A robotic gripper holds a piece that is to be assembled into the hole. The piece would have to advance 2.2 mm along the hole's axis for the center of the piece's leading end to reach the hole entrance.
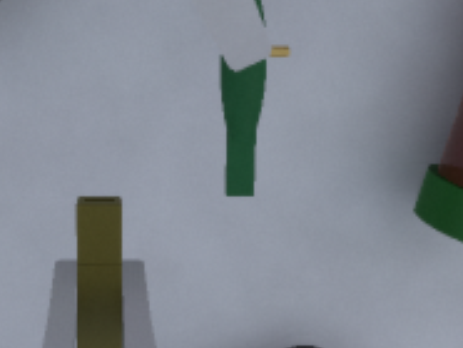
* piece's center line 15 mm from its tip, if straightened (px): (242, 110)

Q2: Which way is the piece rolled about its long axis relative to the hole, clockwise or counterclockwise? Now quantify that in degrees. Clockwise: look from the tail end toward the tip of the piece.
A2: Can't tell exactly from this view: probably between 25° clockwise and 17° counterclockwise. I'd look again from closer, or from another side.
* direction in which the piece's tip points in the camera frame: [0.00, 0.99, 0.15]
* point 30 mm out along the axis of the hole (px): (99, 33)
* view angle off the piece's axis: 71°
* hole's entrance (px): (99, 200)
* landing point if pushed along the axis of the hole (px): (239, 207)

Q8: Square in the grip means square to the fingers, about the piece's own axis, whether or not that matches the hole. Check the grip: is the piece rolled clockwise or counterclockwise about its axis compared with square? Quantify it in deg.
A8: Can't tell exactly from this view: somewhere between 0° and 41° counterclockwise. A closer look or another angle would help.

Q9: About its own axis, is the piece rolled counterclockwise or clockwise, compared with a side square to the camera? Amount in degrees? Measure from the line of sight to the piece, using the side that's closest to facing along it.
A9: Can't tell exactly from this view: somewhere between 10° clockwise and 32° counterclockwise. I'd look again from closer, or from another side.
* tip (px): (239, 195)
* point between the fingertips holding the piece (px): (245, 51)

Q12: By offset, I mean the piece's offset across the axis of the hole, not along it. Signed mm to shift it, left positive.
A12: 25 mm

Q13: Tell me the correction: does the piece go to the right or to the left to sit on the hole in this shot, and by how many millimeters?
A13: To the left, 25 millimeters
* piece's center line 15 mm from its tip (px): (242, 110)
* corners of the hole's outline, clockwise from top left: (84, 198), (114, 198), (114, 201), (84, 201)
